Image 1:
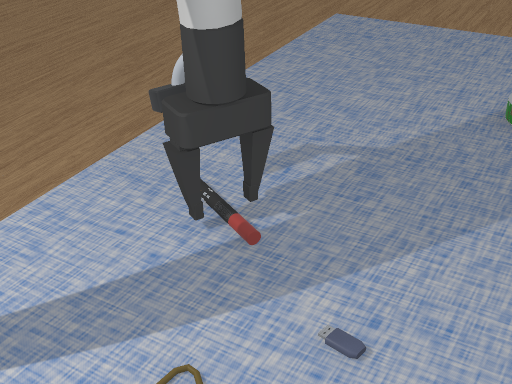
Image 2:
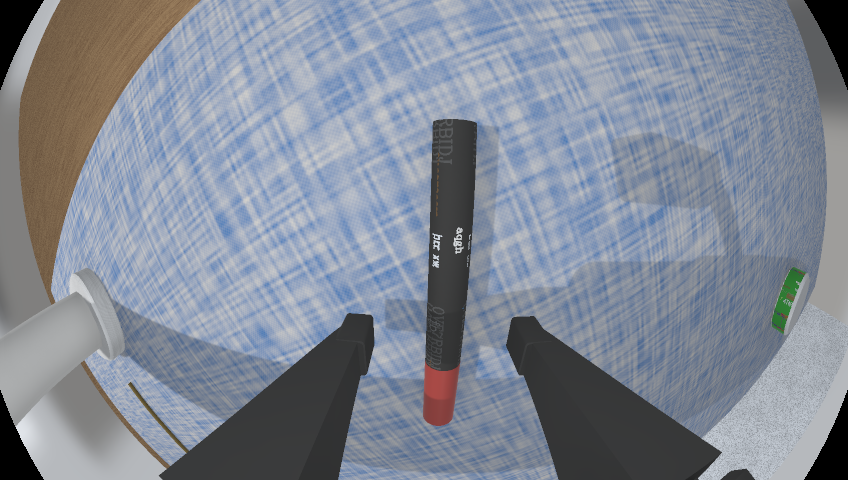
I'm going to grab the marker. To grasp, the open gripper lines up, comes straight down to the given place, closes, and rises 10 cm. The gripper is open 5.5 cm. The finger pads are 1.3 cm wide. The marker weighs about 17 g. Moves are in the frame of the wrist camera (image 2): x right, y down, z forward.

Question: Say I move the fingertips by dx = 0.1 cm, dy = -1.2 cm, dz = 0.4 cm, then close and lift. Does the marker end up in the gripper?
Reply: Yes.

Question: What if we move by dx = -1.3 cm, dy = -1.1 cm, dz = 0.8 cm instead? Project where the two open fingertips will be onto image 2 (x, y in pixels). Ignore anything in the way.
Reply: (346, 300) and (475, 305)

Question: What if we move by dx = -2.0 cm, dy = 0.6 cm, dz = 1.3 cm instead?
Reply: (337, 332) and (457, 337)
